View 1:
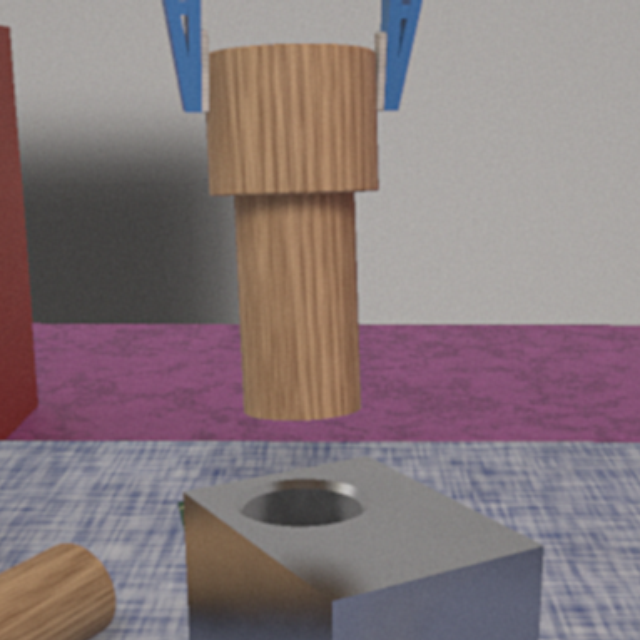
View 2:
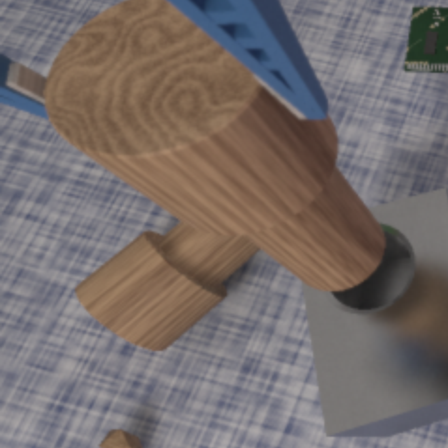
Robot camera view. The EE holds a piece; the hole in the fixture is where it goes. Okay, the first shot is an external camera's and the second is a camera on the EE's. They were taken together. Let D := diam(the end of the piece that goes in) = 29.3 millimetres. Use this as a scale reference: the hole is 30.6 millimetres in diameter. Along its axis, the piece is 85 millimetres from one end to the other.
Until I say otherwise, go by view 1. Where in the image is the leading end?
(302, 408)
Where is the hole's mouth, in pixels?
(302, 501)
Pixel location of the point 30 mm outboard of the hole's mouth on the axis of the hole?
(301, 388)
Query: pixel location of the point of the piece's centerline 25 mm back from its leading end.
(298, 308)
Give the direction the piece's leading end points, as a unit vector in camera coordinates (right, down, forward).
[0.03, 0.98, 0.18]
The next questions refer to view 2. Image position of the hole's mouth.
(367, 267)
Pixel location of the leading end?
(338, 248)
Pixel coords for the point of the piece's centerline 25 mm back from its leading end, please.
(303, 212)
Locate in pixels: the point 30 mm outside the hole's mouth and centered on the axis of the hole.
(332, 240)
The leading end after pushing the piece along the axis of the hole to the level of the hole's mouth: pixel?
(366, 269)
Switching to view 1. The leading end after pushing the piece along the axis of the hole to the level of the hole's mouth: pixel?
(303, 502)
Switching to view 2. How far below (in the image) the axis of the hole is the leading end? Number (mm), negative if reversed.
1.0
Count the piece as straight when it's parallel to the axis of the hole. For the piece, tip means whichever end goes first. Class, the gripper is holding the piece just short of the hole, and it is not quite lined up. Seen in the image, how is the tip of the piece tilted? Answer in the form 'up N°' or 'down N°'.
down 6°
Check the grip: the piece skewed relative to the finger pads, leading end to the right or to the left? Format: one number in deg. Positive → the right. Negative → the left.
0
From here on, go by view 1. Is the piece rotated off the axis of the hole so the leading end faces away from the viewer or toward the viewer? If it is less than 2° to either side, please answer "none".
toward
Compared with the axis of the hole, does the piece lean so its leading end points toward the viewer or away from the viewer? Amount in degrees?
toward, 6°
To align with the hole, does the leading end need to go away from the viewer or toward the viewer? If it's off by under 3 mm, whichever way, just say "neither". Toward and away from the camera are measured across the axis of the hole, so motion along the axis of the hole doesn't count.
neither
